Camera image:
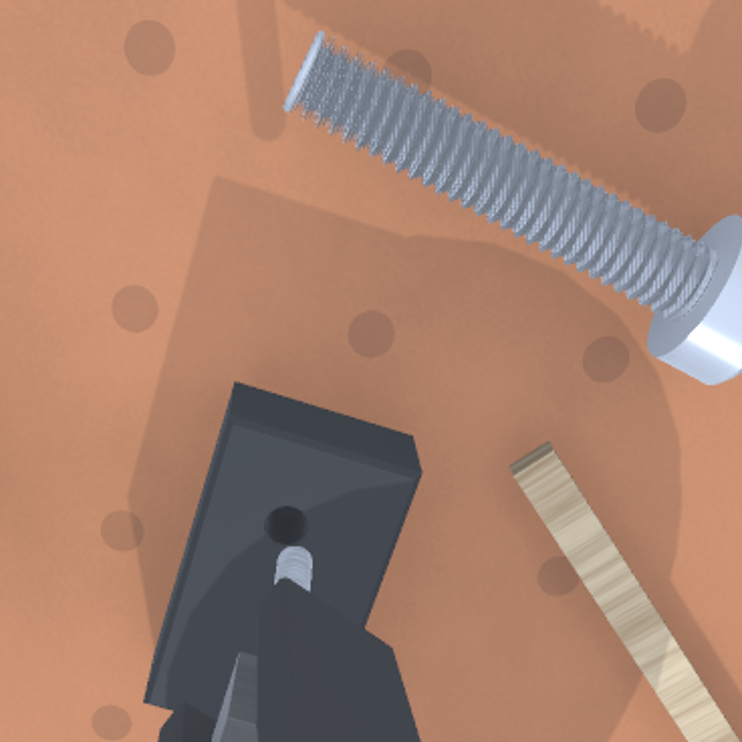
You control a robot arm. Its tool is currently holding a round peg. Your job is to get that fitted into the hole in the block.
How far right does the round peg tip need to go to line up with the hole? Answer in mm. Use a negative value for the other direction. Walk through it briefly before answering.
Tip at [295, 561], hole at [286, 526]
Gap along the axis ≈ 14.7 mm
Pushed straight in, it lands at [295, 526]
Its miss has a component of 9.2 px right
Scale that way ≈ 6.42 px/mm
Offset = 9.2 / 6.42 = 1.4 mm
So: -1.4
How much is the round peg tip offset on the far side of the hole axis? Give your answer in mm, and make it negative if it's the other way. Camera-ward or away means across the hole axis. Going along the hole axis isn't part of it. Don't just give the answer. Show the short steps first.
Tip at [295, 561], hole at [286, 526]
Gap along the axis ≈ 14.7 mm
Pushed straight in, it lands at [295, 526]
Its miss has a component of 0.3 px closer to the camera
Scale that way ≈ 6.03 px/mm
Offset = 0.3 / 6.03 = 0.0 mm
So: 0.0
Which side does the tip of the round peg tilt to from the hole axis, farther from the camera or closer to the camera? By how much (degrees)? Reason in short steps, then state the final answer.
If it were straight, the round peg would be seen about 22° from end-on
It's seen about 27° from end-on
Its rear end leans 27 - 22 = 5° farther from the camera, so its tip points closer to the camera
So: closer, 5°
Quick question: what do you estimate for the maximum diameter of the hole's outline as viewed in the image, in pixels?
40 px
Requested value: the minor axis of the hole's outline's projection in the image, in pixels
38 px
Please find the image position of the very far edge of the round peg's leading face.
[294, 577]
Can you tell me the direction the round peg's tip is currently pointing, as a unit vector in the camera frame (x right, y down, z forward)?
[0.07, -0.51, 0.86]
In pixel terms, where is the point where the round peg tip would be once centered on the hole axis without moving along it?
[285, 561]
